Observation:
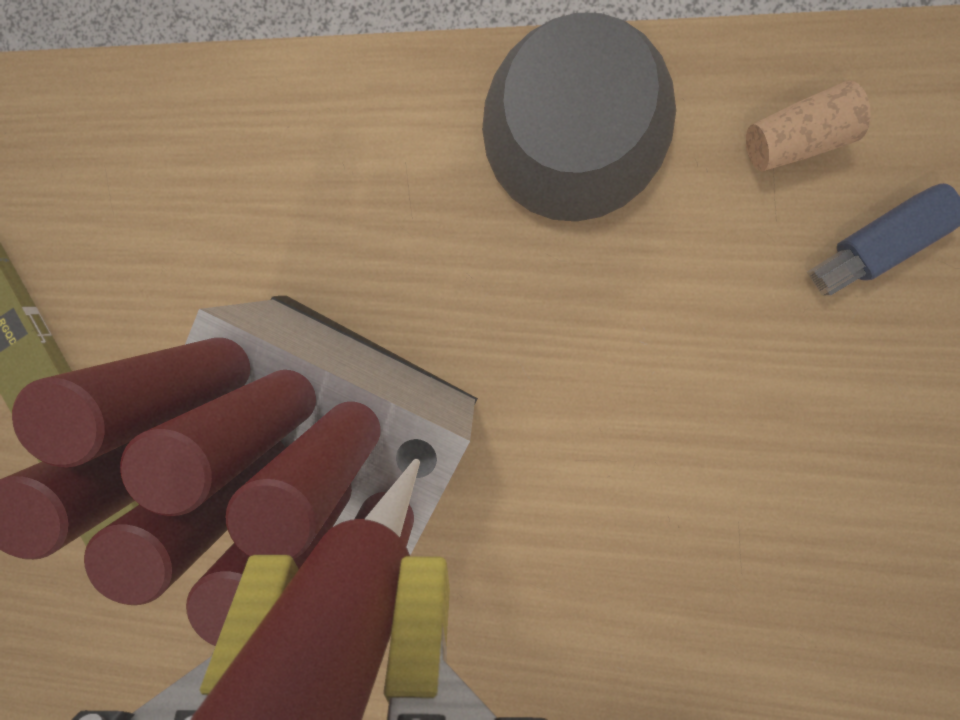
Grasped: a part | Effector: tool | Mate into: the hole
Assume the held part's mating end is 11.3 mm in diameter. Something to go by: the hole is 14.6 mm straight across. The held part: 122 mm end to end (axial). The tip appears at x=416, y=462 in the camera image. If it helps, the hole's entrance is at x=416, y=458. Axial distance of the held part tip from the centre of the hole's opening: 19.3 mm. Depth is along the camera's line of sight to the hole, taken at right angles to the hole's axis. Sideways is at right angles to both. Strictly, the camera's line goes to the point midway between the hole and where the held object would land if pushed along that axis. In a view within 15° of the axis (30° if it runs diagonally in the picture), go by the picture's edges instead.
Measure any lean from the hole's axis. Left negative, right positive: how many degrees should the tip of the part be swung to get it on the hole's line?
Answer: -3°

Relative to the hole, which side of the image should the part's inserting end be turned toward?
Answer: Left

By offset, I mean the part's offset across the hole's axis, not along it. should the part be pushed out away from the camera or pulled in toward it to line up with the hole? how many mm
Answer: pushed out away from the camera, 7.0 mm

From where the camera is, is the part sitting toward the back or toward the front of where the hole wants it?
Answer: front
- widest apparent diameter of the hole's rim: 41 px
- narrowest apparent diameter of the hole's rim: 38 px
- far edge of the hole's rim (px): x=409, y=476
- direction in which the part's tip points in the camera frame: [0.07, -0.17, 0.98]
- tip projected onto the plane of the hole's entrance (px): x=424, y=441
